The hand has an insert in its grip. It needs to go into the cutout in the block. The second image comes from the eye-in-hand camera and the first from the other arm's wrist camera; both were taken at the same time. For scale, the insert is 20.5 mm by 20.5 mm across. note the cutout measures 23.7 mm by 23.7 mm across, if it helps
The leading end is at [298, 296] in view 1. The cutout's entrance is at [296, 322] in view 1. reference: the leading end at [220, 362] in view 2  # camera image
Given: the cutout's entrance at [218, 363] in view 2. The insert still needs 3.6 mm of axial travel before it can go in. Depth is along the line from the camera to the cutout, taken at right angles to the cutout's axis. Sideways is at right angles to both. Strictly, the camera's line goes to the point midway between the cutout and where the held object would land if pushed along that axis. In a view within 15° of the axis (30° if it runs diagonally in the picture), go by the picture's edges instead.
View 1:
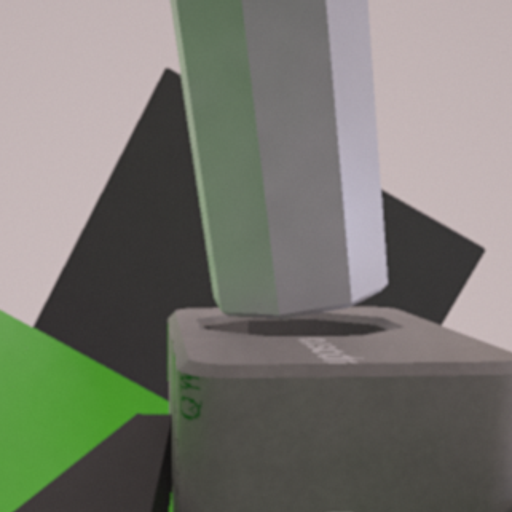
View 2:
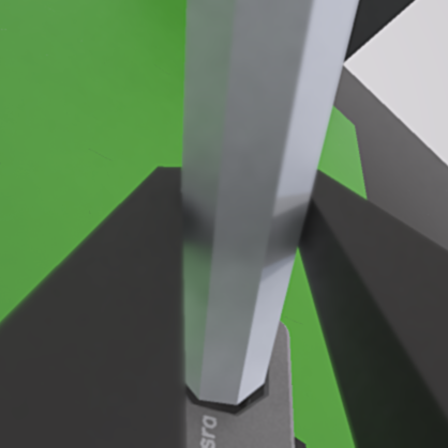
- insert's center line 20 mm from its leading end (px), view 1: [280, 129]
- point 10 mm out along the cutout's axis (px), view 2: [228, 338]
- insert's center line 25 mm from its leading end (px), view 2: [228, 302]
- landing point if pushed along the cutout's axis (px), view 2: [216, 370]
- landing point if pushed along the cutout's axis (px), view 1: [297, 324]

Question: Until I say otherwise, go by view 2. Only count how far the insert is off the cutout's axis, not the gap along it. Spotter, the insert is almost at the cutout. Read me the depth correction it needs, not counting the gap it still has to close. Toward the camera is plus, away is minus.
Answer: -2 mm

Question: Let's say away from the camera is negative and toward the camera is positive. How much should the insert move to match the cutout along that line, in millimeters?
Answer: -2 mm

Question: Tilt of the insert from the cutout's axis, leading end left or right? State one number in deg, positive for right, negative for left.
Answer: 7

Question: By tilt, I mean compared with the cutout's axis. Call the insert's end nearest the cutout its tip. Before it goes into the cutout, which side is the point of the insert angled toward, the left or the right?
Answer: It's angled toward the right.

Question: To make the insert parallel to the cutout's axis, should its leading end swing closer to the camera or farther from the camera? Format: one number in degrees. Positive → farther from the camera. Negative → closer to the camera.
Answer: -9

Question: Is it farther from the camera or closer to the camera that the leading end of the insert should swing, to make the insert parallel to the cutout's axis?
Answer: closer

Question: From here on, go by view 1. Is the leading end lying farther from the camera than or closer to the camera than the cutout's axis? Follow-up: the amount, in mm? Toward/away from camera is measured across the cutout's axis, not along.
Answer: 2 mm closer

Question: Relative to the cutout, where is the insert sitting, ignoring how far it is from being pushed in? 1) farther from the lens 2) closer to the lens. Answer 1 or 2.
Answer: 2

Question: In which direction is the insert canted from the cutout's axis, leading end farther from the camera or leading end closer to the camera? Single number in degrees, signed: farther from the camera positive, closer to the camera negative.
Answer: 9

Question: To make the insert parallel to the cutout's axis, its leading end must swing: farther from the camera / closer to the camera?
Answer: closer
